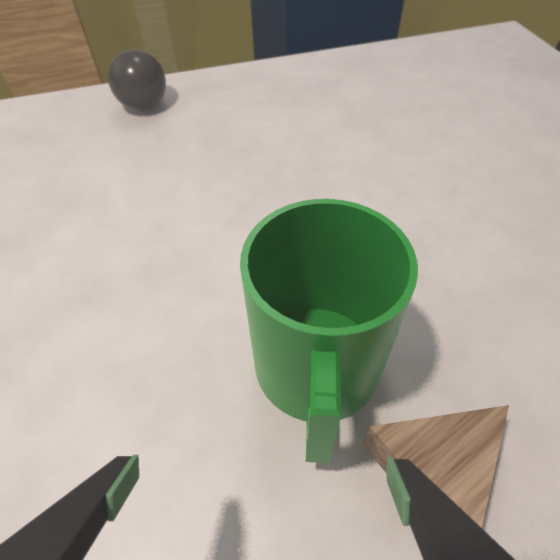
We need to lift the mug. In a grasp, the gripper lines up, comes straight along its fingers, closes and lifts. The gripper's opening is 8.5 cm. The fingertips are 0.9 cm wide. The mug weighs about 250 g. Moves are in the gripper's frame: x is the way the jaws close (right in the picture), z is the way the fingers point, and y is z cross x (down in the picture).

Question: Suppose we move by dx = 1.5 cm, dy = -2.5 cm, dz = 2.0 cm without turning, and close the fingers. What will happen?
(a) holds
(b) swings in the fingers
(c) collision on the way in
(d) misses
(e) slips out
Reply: d

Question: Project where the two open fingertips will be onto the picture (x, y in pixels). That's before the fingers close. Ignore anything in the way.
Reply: (194, 376) and (417, 378)

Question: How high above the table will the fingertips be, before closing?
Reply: 9.9 cm

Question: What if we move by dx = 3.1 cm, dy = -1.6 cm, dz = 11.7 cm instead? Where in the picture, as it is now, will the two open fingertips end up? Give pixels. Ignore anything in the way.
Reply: (256, 334) and (397, 334)

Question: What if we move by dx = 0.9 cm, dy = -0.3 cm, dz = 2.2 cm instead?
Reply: (181, 429) and (398, 431)

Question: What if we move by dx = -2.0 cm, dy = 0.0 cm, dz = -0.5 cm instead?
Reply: (76, 472) and (330, 475)
